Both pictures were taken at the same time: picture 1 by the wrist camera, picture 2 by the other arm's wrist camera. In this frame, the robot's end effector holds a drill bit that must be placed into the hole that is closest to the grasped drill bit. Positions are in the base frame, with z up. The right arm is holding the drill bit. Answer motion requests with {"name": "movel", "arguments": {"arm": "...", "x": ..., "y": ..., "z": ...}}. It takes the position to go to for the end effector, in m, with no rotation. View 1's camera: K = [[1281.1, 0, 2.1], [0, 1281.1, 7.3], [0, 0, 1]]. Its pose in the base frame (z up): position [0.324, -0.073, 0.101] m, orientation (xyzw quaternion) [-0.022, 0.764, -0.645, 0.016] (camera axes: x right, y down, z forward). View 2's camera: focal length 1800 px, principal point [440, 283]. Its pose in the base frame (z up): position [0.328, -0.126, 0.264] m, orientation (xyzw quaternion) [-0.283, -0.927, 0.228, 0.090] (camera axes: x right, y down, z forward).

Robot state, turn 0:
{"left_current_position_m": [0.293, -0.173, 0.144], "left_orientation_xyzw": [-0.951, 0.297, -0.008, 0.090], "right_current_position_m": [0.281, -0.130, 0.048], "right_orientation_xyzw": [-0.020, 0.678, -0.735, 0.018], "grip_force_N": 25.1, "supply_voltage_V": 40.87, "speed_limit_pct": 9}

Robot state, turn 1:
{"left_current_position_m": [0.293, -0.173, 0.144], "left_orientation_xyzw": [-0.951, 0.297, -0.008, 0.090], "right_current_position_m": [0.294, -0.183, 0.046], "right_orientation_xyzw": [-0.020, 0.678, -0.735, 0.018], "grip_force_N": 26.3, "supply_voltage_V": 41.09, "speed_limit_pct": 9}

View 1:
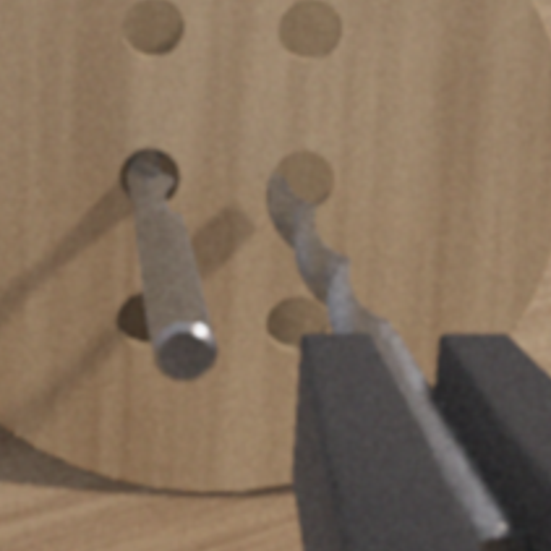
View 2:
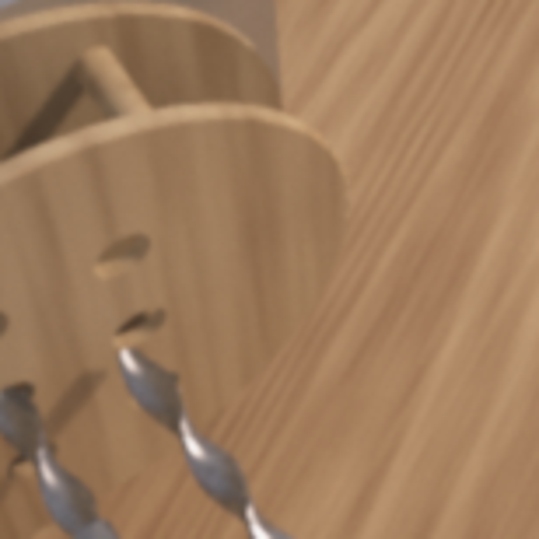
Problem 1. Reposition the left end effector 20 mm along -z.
{"name": "movel", "arguments": {"arm": "left", "x": 0.293, "y": -0.173, "z": 0.124}}
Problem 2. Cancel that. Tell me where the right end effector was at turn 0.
[0.281, -0.130, 0.048]
